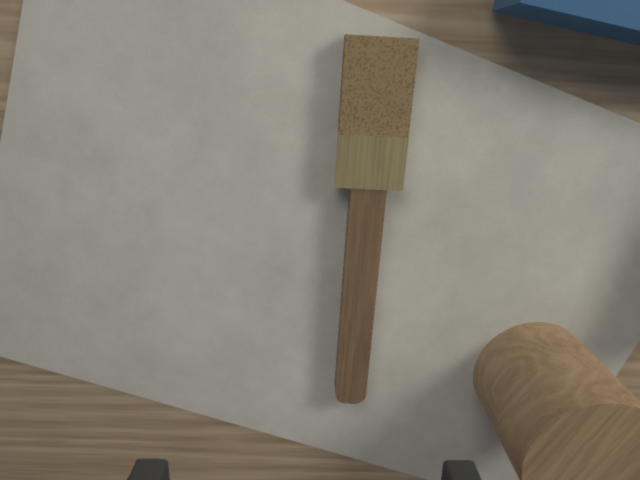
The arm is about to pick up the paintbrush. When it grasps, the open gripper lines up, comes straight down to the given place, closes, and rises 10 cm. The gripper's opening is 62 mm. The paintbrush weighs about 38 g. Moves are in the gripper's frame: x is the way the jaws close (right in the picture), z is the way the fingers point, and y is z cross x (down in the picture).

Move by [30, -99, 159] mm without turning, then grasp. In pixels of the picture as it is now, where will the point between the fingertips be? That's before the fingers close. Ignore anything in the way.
[376, 41]

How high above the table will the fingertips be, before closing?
7 mm

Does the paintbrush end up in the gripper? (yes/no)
yes
